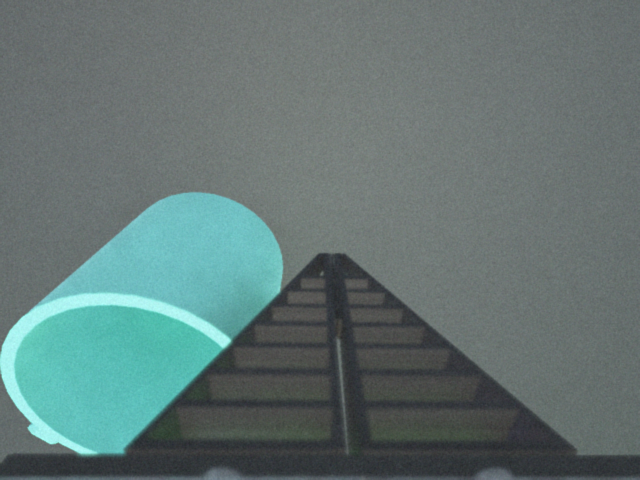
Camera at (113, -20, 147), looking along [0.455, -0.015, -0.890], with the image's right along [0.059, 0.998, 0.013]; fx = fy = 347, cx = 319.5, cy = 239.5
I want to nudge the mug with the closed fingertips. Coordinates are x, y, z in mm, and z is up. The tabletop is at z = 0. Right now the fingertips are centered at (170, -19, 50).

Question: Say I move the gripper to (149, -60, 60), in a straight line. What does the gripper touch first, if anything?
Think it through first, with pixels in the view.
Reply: Path of the gripper's tip: (331, 261) to (177, 223)
Height above the table: 50 mm to 60 mm
Nothing is in the way.
Answer: Nothing
